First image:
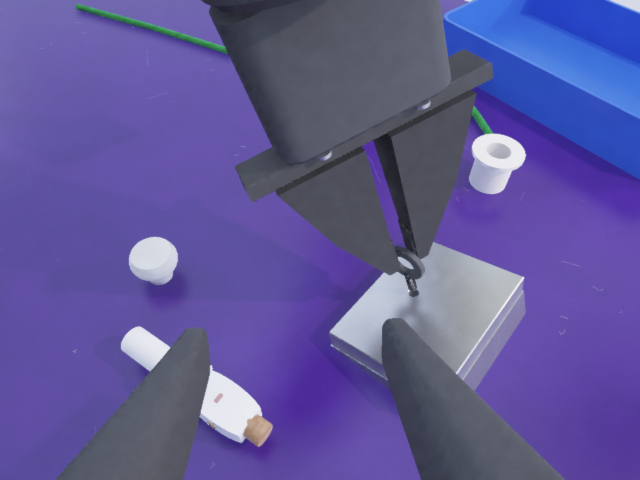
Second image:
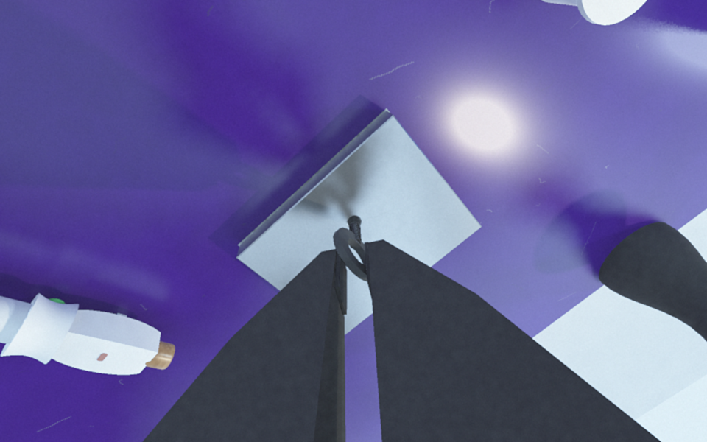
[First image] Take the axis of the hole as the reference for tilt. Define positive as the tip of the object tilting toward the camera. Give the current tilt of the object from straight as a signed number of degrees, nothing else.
-3
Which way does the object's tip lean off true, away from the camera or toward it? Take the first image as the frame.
Away
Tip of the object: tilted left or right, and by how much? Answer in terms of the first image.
Right by 8°
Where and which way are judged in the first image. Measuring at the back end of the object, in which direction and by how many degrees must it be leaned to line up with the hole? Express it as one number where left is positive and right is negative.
-8°
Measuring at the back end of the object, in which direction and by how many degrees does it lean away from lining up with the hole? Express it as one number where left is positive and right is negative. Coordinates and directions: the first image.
+8°
